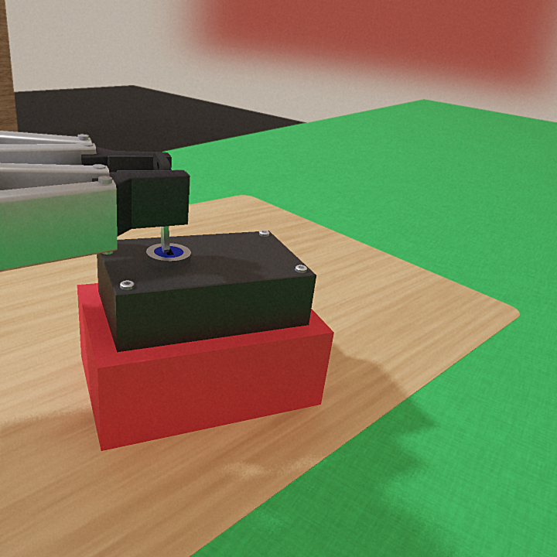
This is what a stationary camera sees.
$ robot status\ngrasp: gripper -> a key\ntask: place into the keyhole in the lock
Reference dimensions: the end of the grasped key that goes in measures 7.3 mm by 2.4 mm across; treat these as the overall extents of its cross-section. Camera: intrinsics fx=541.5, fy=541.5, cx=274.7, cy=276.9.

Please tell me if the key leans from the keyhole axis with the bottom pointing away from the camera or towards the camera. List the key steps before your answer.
Bottom at (165,251)
30 mm back along its center line: (163,190)
If it were straight, that would be at (166,187)
The difference has a component of 2.6 px towards the camera
At about 0.71 px/mm, that's 2.6 / 0.71 = 3.7 mm
Its top leans asin(3.7 / 30) = 7° that way, so its bottom points away from the camera
Answer: away
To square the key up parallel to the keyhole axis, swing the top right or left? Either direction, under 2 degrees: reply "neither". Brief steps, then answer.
Bottom at (165,251)
30 mm back along its center line: (163,190)
If it were straight, that would be at (166,187)
The difference has a component of 3.4 px left
At about 2.39 px/mm, that's 3.4 / 2.39 = 1.4 mm
Its top leans asin(1.4 / 30) = 3° that way, so its bottom points right
Answer: right
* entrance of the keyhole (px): (168,251)
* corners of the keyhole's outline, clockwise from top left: (163,248), (169,248), (174,255), (167,255)
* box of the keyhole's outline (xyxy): [163, 248, 174, 255]
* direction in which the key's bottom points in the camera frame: [-0.08, 0.83, 0.55]
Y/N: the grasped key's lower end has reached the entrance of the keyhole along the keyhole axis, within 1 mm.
yes
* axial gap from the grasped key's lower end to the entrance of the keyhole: 0.4 mm
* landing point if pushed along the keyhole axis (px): (165,252)
